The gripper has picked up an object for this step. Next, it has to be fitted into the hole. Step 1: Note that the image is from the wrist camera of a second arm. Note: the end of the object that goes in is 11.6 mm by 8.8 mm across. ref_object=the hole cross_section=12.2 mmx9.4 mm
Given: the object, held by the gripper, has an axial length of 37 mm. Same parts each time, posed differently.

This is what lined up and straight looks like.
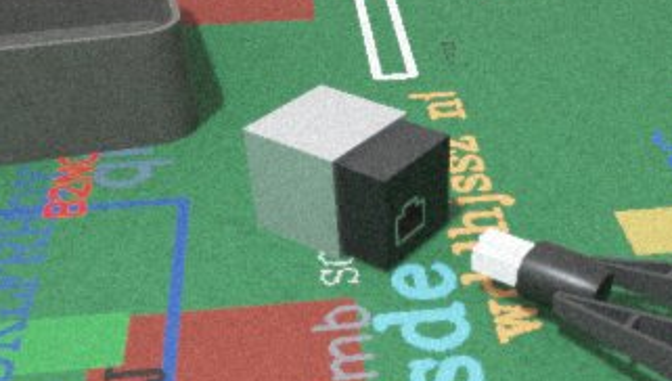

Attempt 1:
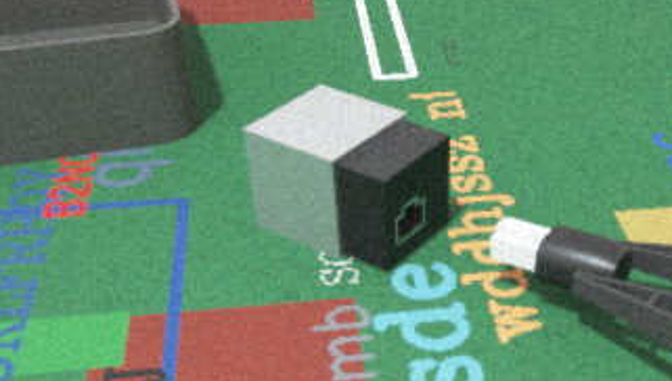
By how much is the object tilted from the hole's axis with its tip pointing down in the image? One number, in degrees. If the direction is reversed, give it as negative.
+3
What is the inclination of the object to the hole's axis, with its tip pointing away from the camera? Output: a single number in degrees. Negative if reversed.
+3
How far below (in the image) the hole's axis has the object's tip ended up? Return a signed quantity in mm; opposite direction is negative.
-4.6
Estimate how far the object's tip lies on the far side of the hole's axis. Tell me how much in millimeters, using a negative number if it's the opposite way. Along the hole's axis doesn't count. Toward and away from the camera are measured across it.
+4.1
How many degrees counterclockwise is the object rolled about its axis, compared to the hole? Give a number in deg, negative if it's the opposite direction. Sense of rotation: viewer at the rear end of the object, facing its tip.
-3
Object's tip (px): (501, 238)
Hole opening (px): (410, 221)
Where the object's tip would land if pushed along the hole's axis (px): (422, 209)

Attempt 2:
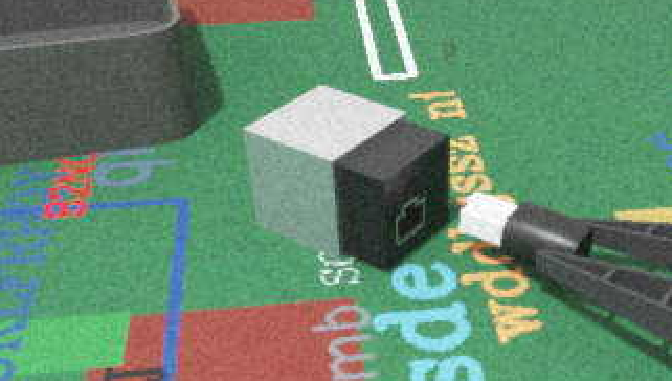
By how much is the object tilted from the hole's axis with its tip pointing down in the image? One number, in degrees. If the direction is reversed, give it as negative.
0
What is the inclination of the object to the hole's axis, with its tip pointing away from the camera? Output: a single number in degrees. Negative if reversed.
0
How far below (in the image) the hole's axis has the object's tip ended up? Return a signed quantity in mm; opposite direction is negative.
-8.7
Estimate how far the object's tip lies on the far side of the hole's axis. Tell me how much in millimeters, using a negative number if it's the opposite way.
+10.9
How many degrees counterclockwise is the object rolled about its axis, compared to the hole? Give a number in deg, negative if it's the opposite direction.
0
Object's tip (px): (470, 211)
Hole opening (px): (410, 221)
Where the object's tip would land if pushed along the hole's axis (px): (437, 199)

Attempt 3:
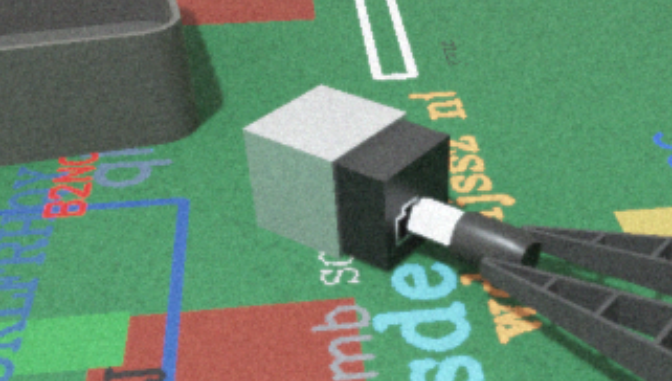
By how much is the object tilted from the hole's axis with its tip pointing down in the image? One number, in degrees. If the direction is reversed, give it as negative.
-1
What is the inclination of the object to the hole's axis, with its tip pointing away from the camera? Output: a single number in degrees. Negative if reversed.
-1
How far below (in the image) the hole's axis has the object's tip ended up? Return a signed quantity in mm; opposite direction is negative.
-2.2
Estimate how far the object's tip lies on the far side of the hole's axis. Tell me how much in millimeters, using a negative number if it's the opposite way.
+3.4
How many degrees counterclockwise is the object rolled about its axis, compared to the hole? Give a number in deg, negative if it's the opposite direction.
-27
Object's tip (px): (420, 217)
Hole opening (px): (410, 221)
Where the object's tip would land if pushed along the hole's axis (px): (418, 216)

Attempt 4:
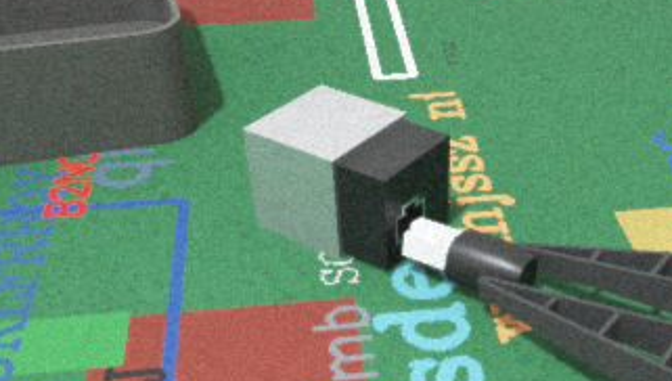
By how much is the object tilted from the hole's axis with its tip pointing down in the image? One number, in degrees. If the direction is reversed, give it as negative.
+1
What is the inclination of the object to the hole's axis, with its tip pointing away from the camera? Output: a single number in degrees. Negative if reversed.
-1
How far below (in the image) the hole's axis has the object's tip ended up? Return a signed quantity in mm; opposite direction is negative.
+3.9
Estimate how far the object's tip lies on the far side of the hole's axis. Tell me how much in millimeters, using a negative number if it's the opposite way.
-0.4
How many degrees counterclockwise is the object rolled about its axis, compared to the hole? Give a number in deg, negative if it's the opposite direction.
-12
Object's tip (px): (414, 237)
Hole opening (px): (410, 221)
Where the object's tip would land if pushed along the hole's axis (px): (405, 234)
